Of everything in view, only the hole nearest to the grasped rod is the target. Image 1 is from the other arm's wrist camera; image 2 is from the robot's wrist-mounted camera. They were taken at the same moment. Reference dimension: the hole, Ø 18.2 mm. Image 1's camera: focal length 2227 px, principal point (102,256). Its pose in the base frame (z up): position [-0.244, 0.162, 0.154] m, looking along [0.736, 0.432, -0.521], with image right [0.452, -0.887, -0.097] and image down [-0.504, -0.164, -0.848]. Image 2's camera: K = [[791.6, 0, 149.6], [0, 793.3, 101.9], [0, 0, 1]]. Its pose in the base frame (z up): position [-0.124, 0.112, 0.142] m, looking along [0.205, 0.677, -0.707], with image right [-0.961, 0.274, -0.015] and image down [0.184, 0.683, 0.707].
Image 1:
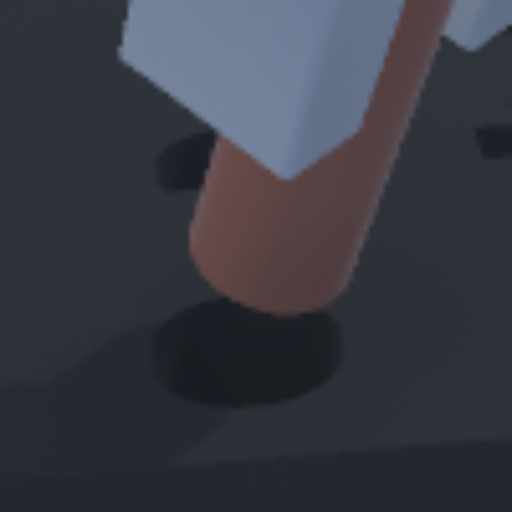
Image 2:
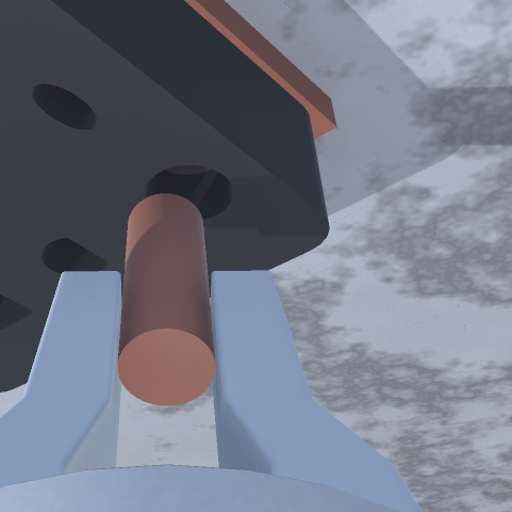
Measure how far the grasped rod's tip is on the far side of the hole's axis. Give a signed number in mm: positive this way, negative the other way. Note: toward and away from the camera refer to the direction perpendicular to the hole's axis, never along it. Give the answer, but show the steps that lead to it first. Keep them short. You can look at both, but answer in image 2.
Image 2: tip at (165,226), hole at (188,194)
Image 1: tip at (270,252), hole at (245,349)
Let g be the gap along the axis, d the offset away from image 2's camera, and s the offset to the right in image 2
s ≈ -4.7 mm
In image 2 it looks 6.2 mm out along the axis: 0.78 g + 0.62 d + 0.01 s = 6.2
In image 1 it looks 2.9 mm across the axis (right is positive): -0.76 d - 0.65 s = 2.9
Solving: g = 7.8 mm, d = 0.2 mm
So: 0.2
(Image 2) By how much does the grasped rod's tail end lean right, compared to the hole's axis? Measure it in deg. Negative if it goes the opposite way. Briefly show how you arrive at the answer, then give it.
Tip at (165,226)
30 mm back along its center line: (166,326)
If it were straight, that would be at (165,370)
The difference has a component of 2.1 px right
At about 6.01 px/mm, that's 2.1 / 6.01 = 0.3 mm
Its tail end leans asin(0.3 / 30) = 1° that way, so its tip points left
So: 1
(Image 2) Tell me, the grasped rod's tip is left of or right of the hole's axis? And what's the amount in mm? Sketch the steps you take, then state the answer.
Tip at (165,226), hole at (188,194)
Gap along the axis ≈ 7.8 mm
Pushed straight in, it lands at (165,195)
Its miss has a component of 23.2 px left
Scale that way ≈ 4.9 px/mm
Offset = 23.2 / 4.9 = 4.7 mm
So: Left, 4.7 mm
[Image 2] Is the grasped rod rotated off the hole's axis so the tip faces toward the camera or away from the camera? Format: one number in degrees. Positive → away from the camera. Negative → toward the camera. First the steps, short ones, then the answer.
If it were straight, the grasped rod would be seen about 54° from end-on
It's seen about 32° from end-on
Its tail end leans 54 - 32 = 22° toward the camera, so its tip points away from the camera
So: 22
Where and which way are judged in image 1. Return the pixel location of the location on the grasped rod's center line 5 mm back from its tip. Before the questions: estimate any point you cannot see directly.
(283,213)
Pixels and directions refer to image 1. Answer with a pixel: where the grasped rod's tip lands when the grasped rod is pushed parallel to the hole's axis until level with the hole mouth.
(275,323)
